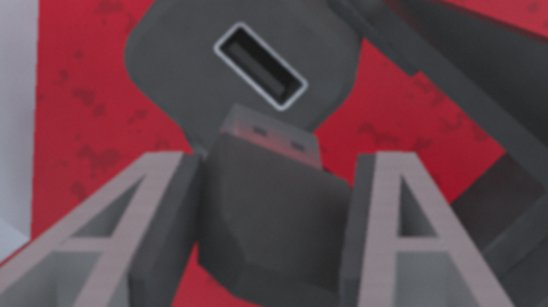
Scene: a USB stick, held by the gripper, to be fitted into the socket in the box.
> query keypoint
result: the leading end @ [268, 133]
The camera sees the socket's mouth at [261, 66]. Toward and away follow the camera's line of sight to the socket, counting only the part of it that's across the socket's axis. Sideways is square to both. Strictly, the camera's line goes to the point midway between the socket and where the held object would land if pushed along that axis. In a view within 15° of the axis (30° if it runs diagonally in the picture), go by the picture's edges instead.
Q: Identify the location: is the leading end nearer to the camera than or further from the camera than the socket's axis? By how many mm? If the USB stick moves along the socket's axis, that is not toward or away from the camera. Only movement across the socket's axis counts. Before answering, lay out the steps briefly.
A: Leading end at [268, 133], socket at [261, 66]
Gap along the axis ≈ 12.8 mm
Pushed straight in, it lands at [279, 100]
Its miss has a component of 25.6 px further from the camera
Scale that way ≈ 6.86 px/mm
Offset = 25.6 / 6.86 = 3.7 mm
So: 3.7 mm further
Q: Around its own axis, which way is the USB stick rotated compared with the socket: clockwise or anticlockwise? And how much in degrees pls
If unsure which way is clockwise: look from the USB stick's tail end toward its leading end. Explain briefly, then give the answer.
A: Across its leading end, its midline runs from [226, 116] to [310, 149]
Matched to the socket, that would run from [234, 105] to [302, 159]
So it's rolled about 17° anticlockwise
So: 17 degrees anticlockwise
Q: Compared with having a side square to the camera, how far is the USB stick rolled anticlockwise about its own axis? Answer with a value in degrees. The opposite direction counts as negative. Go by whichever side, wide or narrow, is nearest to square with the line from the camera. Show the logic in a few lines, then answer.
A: Across its leading end, its midline runs from [226, 116] to [310, 149]
Square to the camera, that would run from [222, 138] to [315, 127]
So it's rolled about 32° clockwise
So: -32
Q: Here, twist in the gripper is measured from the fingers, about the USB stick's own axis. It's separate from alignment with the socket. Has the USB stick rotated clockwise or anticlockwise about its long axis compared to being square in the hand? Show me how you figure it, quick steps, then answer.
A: Across its leading end, its midline runs from [226, 116] to [310, 149]
Square in the fingers, that would run from [222, 136] to [315, 129]
So it's rolled about 29° clockwise
So: Clockwise
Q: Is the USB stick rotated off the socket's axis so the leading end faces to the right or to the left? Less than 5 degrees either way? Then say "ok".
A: Left
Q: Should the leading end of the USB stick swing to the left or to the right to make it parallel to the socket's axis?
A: Right
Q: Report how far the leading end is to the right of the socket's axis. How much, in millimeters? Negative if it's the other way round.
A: 4.0
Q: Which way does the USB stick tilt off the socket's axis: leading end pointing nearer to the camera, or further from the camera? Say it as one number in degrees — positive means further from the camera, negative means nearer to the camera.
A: -3
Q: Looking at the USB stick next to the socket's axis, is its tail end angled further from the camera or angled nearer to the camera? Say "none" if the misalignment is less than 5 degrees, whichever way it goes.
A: none
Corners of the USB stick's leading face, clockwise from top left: [234, 101], [317, 135], [302, 163], [219, 130]
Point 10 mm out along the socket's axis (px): [251, 90]
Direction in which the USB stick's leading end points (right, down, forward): [-0.16, -0.34, 0.93]
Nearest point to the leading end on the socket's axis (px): [248, 97]
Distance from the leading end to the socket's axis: 5.5 mm
